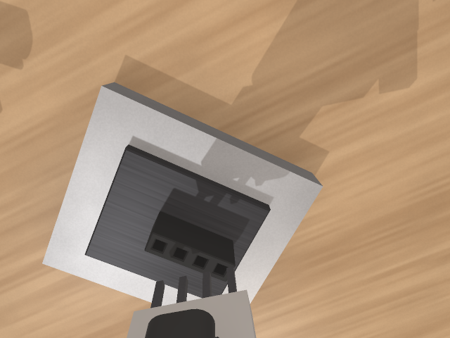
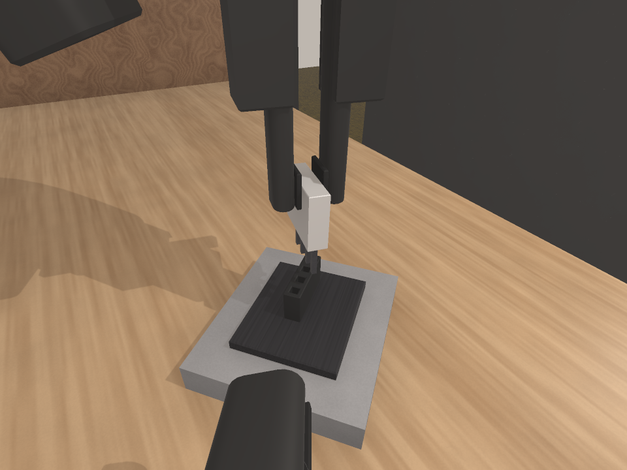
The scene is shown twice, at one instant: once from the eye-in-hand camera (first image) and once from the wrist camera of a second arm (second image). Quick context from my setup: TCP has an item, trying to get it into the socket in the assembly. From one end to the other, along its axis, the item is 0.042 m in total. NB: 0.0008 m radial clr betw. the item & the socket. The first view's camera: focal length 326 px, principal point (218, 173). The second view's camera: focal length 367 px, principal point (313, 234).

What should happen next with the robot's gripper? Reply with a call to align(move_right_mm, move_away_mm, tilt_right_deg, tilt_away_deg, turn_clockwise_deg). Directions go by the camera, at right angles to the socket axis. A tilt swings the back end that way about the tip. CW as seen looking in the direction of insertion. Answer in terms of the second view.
align(-1.1, -2.4, -1, -1, 37)
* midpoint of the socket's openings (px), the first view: (190, 258)
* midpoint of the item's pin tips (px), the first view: (195, 276)
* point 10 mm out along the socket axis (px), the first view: (188, 276)
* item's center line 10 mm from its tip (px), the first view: (194, 298)
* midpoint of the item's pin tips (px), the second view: (305, 256)
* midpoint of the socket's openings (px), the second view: (303, 273)
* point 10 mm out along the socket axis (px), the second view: (303, 257)
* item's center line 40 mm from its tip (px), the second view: (307, 181)
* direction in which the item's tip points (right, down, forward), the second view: [-0.03, 0.83, 0.56]
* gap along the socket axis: 8.7 mm
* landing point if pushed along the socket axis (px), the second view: (305, 270)
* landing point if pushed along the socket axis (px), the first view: (196, 261)
